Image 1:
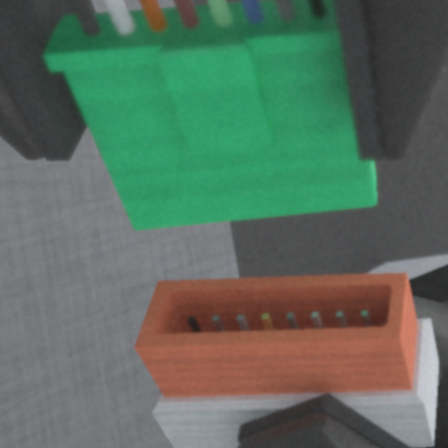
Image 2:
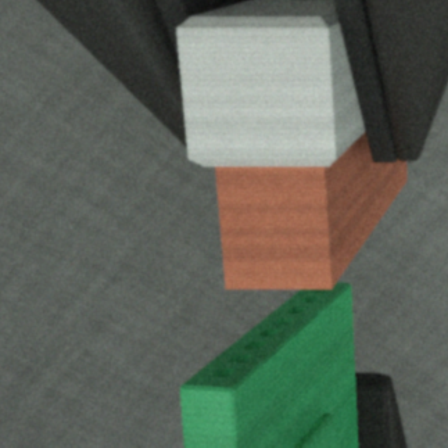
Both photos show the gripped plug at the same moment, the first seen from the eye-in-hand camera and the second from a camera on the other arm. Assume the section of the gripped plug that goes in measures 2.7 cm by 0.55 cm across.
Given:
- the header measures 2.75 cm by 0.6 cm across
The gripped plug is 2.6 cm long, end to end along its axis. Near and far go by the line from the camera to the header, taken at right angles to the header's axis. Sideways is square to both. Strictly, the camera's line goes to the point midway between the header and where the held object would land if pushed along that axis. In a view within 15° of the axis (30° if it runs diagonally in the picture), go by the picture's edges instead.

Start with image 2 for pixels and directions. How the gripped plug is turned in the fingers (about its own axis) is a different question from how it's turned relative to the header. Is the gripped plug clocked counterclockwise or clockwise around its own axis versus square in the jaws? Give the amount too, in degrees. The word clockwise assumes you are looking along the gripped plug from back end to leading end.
8 degrees counterclockwise
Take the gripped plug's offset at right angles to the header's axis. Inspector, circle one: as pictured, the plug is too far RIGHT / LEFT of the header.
Left
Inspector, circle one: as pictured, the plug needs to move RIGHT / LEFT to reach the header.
Right
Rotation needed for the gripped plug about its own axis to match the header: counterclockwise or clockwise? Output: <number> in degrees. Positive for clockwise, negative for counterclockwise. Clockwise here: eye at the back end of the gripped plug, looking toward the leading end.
8
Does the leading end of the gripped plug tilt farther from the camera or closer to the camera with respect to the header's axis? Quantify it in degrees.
3 degrees farther
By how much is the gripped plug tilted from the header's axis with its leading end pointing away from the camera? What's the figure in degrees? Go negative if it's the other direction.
3
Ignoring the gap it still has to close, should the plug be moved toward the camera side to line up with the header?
Yes
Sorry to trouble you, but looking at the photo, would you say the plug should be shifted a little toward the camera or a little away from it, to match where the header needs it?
toward
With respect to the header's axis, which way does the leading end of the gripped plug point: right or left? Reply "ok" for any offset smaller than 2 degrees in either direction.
ok
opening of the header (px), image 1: (274, 308)
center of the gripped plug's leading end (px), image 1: (258, 201)
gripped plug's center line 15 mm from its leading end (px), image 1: (231, 106)
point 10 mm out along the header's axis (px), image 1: (254, 256)
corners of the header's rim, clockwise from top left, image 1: (167, 291), (392, 283), (387, 326), (152, 334)
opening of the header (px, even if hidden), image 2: (331, 226)
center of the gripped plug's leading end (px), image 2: (276, 326)
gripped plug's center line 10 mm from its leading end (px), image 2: (281, 414)
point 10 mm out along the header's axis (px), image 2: (336, 315)
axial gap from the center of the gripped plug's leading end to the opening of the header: 12 mm
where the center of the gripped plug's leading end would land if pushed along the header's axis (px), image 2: (269, 224)
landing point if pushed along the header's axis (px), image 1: (281, 263)
